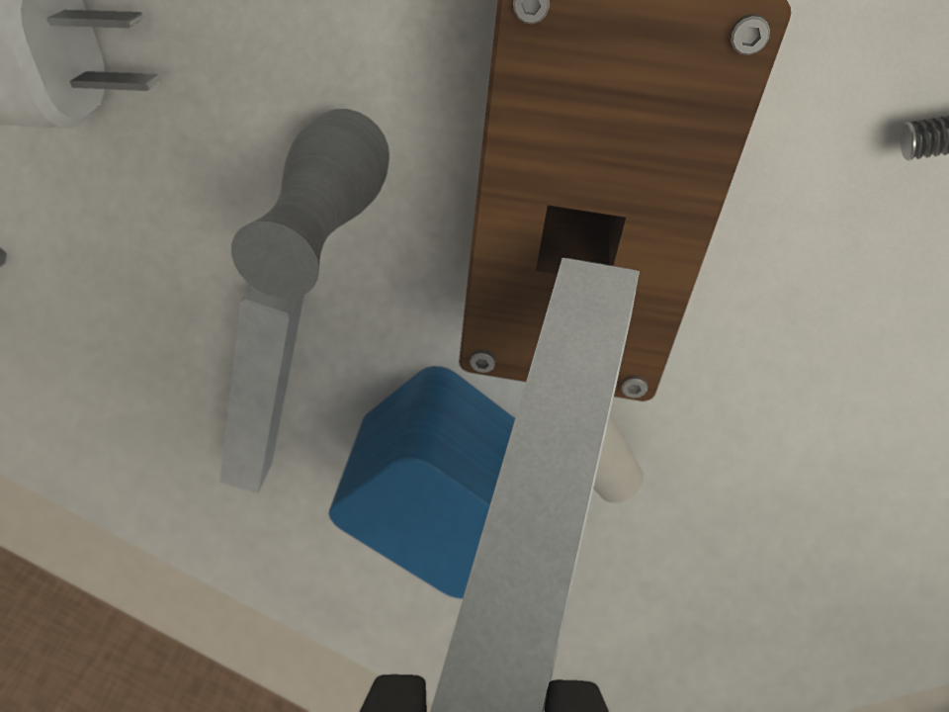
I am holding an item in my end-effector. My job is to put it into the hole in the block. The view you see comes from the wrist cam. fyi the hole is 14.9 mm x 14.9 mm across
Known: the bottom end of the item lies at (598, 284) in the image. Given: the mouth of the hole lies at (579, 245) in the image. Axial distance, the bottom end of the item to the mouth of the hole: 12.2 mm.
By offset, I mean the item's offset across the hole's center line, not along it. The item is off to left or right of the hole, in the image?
Right
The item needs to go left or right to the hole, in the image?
Left
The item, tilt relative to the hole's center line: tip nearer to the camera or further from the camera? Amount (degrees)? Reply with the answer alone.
18.7 degrees nearer
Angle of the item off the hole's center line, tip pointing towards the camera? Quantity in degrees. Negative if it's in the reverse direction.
+18.7
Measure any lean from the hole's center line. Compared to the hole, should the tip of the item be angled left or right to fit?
Left.
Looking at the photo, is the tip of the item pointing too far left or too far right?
It's pointing too far right.
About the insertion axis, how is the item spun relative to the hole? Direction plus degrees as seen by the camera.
CCW 6.2°
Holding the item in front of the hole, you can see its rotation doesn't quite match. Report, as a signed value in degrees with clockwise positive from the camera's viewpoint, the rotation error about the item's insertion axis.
-6.2 degrees
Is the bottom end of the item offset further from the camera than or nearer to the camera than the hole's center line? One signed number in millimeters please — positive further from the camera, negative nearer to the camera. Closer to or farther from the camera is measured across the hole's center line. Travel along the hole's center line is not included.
+0.9
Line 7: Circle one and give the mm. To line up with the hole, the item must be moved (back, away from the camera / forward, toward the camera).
Forward, toward the camera, 0.9 mm
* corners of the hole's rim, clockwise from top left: (547, 204), (626, 217), (609, 282), (535, 270)
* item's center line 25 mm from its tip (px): (568, 402)
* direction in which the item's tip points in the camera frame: [0.28, -0.83, 0.48]
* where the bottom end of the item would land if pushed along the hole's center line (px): (599, 249)
